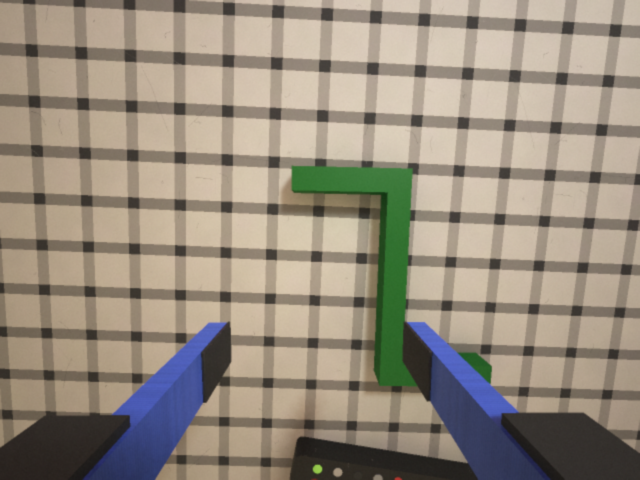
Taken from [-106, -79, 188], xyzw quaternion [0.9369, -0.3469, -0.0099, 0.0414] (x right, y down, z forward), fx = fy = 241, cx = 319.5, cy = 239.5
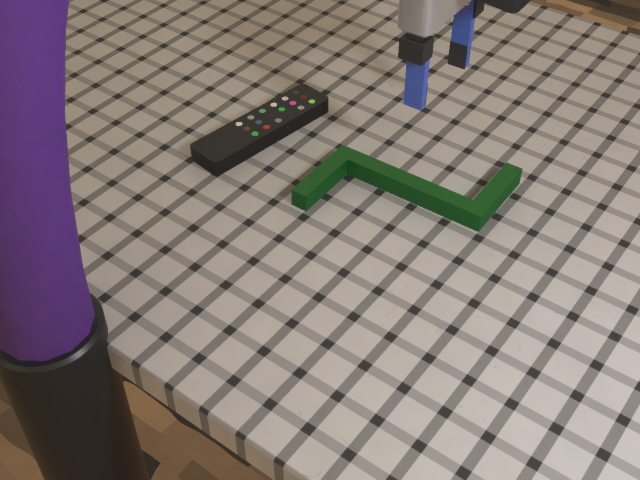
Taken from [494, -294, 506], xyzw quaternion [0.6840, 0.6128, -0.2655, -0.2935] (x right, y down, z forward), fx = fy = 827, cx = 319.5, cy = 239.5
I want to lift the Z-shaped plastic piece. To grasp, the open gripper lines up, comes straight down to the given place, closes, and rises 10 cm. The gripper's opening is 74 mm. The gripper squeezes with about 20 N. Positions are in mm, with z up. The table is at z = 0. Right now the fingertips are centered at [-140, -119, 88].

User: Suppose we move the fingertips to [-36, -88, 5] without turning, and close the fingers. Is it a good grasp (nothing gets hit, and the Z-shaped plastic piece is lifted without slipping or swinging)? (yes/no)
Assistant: no
